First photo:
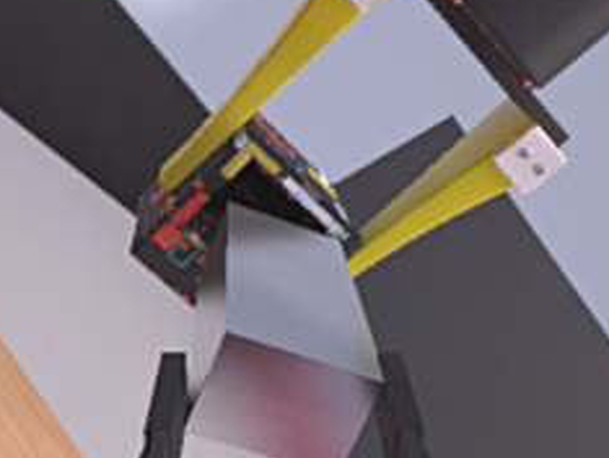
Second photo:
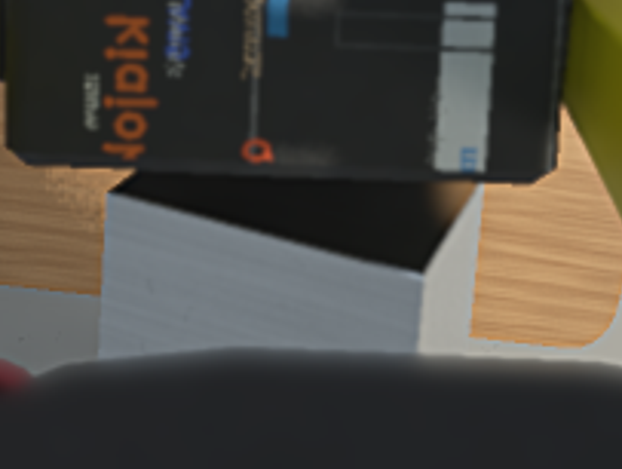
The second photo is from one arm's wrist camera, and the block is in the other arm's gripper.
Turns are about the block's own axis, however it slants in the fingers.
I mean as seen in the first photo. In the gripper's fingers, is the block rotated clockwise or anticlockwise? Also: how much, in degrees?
clockwise, 21.2°
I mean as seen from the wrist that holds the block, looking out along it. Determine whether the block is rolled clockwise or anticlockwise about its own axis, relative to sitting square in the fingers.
clockwise
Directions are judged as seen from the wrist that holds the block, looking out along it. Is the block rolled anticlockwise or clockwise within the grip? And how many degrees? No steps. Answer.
clockwise, 21.2°
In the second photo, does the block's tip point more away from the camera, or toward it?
toward
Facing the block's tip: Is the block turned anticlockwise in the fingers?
yes
